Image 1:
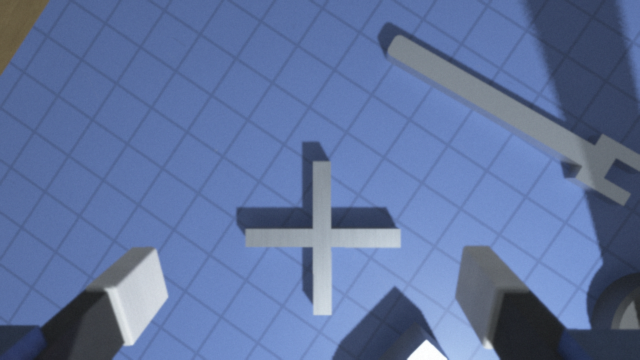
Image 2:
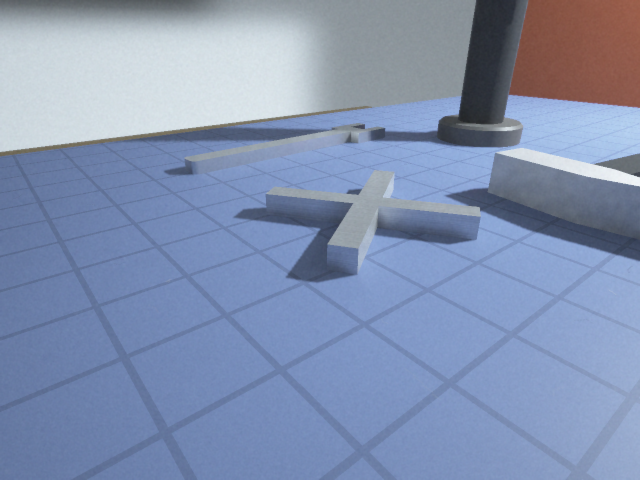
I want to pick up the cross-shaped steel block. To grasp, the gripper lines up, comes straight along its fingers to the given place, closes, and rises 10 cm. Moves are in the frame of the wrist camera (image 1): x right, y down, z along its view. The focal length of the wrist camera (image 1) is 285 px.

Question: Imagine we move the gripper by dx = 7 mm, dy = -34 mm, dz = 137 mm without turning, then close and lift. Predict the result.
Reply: The fingers miss it, and close on air.

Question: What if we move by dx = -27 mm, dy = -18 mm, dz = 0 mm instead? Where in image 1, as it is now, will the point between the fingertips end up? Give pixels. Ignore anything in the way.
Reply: (225, 217)

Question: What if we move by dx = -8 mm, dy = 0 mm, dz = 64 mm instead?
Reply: (298, 235)

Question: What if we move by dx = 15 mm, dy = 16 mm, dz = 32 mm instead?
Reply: (345, 286)

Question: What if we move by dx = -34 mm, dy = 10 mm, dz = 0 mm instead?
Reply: (206, 302)

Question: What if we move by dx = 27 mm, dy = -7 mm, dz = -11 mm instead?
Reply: (396, 261)

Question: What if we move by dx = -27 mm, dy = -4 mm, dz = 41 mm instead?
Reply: (254, 235)

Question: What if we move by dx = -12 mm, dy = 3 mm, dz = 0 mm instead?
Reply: (269, 281)
